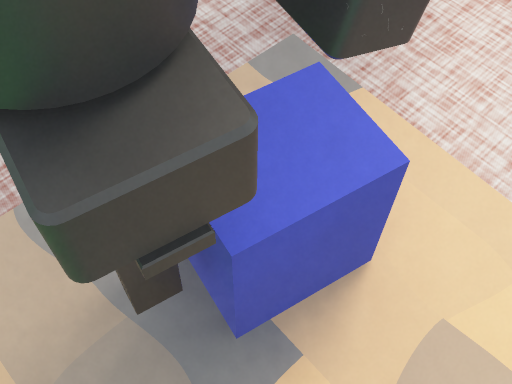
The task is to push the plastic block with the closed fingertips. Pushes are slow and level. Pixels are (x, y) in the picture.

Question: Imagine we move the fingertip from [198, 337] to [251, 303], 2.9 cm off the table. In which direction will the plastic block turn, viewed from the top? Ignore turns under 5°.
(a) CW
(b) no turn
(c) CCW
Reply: c
